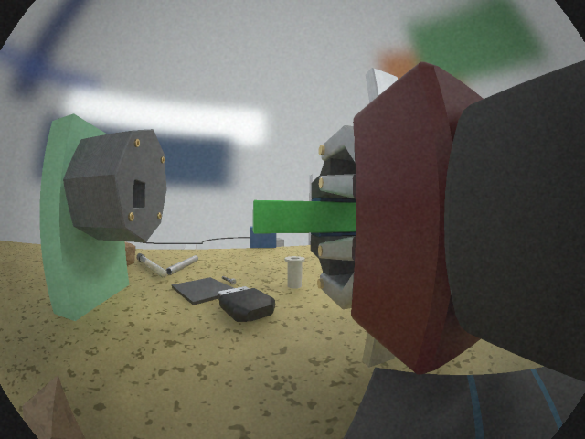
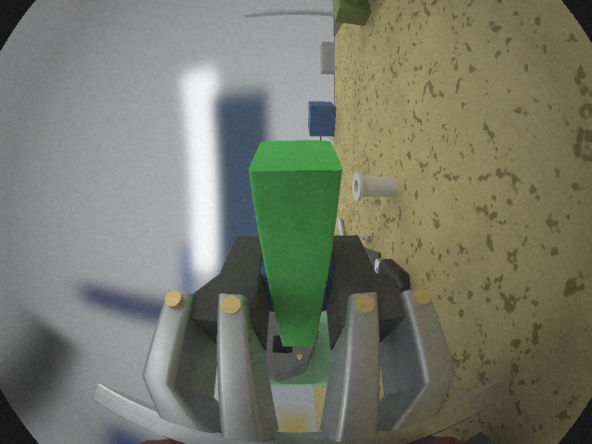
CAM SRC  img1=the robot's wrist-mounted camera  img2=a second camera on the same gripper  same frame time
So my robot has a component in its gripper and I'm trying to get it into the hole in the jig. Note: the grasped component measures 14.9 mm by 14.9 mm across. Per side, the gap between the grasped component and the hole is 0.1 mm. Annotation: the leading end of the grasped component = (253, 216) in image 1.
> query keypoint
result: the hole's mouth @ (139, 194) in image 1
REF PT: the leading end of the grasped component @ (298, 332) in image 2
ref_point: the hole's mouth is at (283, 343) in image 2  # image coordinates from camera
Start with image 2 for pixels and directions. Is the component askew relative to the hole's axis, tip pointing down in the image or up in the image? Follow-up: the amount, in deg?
0 degrees
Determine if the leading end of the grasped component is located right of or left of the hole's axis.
Right
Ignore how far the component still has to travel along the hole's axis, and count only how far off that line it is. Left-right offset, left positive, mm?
-12.2 mm
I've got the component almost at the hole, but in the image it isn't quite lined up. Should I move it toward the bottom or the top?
top
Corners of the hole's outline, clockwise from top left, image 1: (134, 179), (146, 183), (144, 208), (133, 207)
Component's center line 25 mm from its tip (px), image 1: (304, 217)
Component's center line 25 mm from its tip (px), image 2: (298, 309)
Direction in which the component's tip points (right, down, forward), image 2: [0.01, 0.77, 0.63]
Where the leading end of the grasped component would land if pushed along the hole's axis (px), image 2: (298, 361)
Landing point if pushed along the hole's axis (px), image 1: (126, 215)
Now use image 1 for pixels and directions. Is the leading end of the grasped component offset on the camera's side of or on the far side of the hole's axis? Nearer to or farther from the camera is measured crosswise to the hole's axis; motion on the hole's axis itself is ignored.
Camera's side
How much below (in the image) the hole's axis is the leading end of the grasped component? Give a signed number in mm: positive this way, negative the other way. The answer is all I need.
+11.2
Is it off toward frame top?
No
